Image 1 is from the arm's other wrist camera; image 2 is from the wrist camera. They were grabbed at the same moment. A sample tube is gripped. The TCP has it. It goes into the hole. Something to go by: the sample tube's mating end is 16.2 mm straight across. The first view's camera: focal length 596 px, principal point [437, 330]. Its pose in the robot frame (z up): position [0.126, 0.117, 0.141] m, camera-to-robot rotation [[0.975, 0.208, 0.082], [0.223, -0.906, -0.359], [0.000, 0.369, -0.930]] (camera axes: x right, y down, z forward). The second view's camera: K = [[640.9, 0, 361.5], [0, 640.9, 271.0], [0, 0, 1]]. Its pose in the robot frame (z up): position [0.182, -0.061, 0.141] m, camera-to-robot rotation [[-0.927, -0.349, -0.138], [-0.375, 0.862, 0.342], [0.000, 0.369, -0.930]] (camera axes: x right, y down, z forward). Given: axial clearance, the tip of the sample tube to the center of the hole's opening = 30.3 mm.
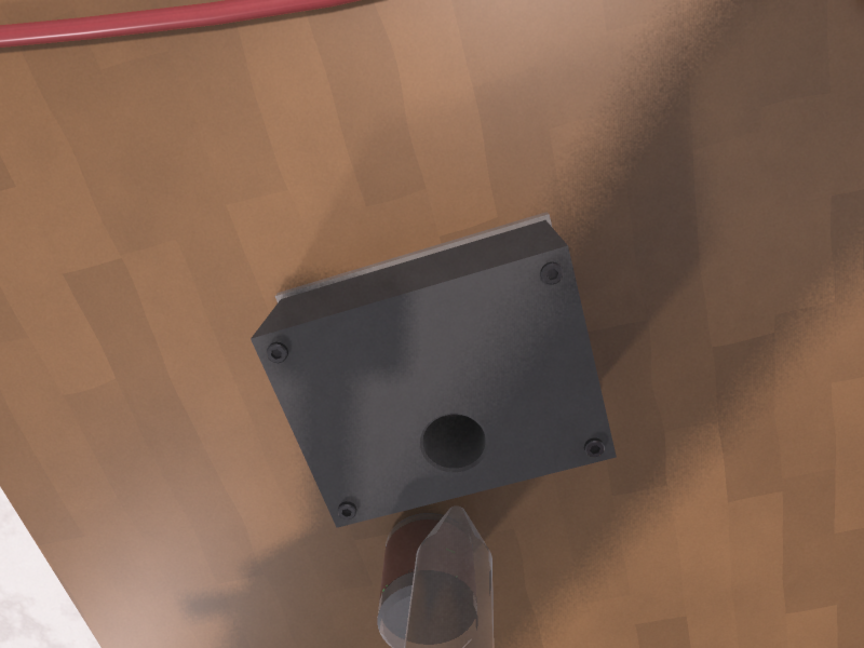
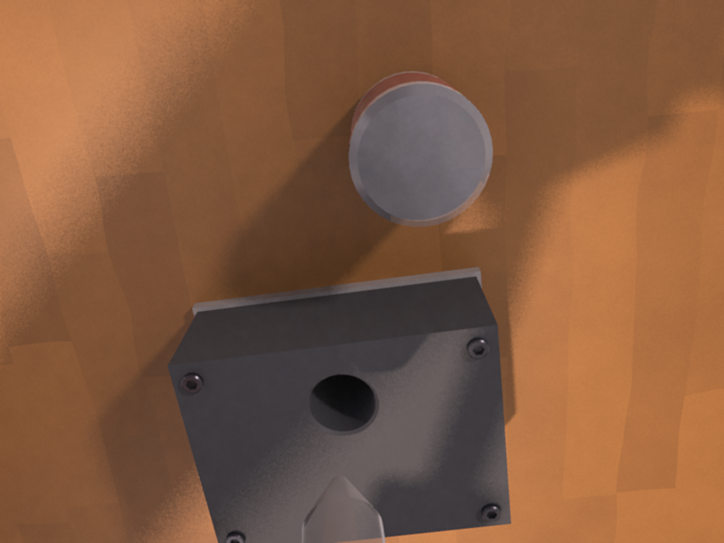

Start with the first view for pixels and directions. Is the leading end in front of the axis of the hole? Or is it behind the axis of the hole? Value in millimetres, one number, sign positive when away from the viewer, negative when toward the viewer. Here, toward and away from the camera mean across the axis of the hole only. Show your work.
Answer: The first view: leading end at [456, 512], hole at [454, 443]
The second view: leading end at [339, 483], hole at [342, 405]
Let g be the gap along the axis, d the offset away from the first view's camera, and s the offset to the right in the first view
s ≈ -0.2 mm
In the first view it looks 16.0 mm out along the axis: 0.54 g + 0.84 d = 16.0
In the second view it looks 16.9 mm out along the axis: 0.55 g - 0.83 d - 0.04 s = 16.9
Solving: g = 30.2 mm, d = -0.4 mm
=> -0.4
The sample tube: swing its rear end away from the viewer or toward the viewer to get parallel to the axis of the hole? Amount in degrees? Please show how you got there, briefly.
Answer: Leading end at [456, 512]
30 mm back along its center line: [450, 622]
If it were straight, that would be at [461, 616]
The difference has a component of 5.7 px away from the viewer
At about 3.99 px/mm, that's 5.7 / 3.99 = 1.4 mm
Its rear end leans asin(1.4 / 30) = 3° that way, so its leading end points toward the viewer
=> Toward, 3°
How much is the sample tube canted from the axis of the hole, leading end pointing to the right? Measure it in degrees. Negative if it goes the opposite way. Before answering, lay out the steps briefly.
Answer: Leading end at [456, 512]
30 mm back along its center line: [450, 622]
If it were straight, that would be at [461, 616]
The difference has a component of 11.5 px to the left
At about 5.31 px/mm, that's 11.5 / 5.31 = 2.2 mm
Its rear end leans asin(2.2 / 30) = 4° that way, so its leading end points to the right
=> 4
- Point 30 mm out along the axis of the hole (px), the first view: [457, 512]
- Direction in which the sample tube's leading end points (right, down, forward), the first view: [0.07, -0.41, 0.91]
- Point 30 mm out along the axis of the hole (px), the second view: [338, 481]
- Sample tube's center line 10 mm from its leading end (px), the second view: [341, 514]
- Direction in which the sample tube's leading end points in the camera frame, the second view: [-0.08, -0.33, 0.94]
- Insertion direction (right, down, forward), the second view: [0.00, -0.37, 0.93]
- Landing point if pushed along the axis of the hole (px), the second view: [343, 406]
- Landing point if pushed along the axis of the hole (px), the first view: [453, 442]
